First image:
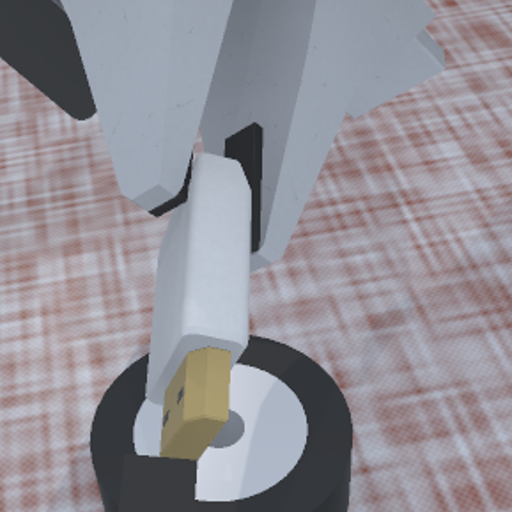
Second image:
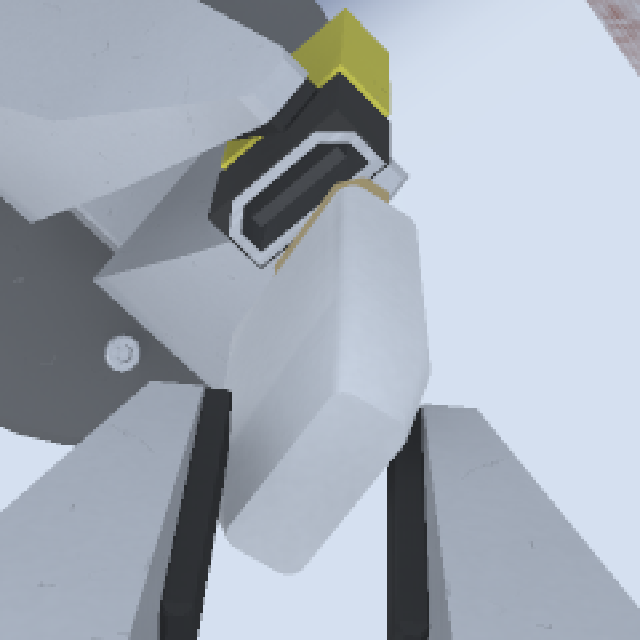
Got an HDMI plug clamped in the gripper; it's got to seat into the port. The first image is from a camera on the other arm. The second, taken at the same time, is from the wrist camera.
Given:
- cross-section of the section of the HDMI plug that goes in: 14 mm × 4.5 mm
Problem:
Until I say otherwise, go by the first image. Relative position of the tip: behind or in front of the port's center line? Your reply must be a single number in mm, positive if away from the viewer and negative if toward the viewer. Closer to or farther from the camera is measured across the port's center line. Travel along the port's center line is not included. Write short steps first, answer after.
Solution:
The first image: tip at (189, 444), port at (158, 487)
The second image: tip at (325, 235), port at (297, 191)
Let g be the gap along the axis, d the offset away from the first image's camera, and s the offset to the right in the first image
s ≈ 3.1 mm
In the first image it looks 5.1 mm out along the axis: 0.93 g - 0.36 d + 0.01 s = 5.1
In the second image it looks 3.0 mm across the axis (right is positive): 0.65 d + 0.76 s = 3.0
Solving: g = 5.8 mm, d = 1.0 mm
=> 1.0

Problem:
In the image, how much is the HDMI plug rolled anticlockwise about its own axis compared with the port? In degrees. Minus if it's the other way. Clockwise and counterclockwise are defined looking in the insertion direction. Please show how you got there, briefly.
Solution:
Across its tip, its midline runs from (170, 440) to (208, 447)
Matched to the port, that would run from (170, 442) to (209, 445)
So it's rolled about 13° anticlockwise
=> 13

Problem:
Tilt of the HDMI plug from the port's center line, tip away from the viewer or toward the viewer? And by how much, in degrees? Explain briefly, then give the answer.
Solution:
Tip at (189, 444)
30 mm back along its center line: (202, 235)
If it were straight, that would be at (204, 230)
The difference has a component of 5.3 px away from the viewer
At about 4.57 px/mm, that's 5.3 / 4.57 = 1.2 mm
Its tail end leans asin(1.2 / 30) = 2° that way, so its tip points toward the viewer
=> 2° toward

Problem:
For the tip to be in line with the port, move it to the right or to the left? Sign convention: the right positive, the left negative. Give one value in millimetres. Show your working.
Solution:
Tip at (189, 444), port at (158, 487)
Gap along the axis ≈ 5.8 mm
Pushed straight in, it lands at (186, 493)
Its miss has a component of 28.5 px to the right
Scale that way ≈ 9.16 px/mm
Offset = 28.5 / 9.16 = 3.1 mm
=> -3.1
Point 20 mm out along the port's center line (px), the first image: (171, 329)
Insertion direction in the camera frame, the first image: [-0.07, 0.84, -0.54]
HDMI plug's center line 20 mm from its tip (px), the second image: (320, 348)
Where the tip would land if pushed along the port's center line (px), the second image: (327, 207)
